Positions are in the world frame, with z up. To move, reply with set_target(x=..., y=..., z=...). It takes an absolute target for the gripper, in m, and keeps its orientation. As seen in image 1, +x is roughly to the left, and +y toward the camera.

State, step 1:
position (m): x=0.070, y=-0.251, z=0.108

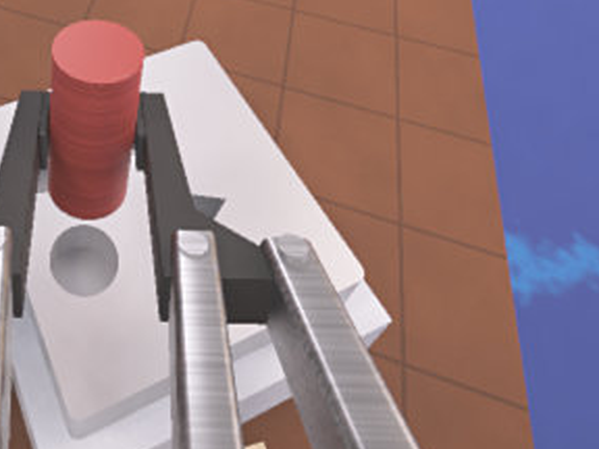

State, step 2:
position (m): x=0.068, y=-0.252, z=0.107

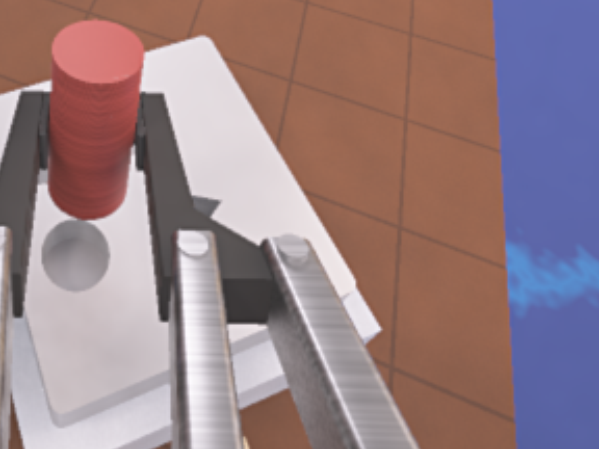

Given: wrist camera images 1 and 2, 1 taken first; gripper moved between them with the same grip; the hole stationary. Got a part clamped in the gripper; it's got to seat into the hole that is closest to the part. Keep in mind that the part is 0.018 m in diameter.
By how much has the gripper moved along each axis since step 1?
x=-0.002, y=-0.001, z=-0.001
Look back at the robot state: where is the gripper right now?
x=0.068, y=-0.252, z=0.107
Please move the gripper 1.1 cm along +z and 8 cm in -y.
set_target(x=0.068, y=-0.332, z=0.118)
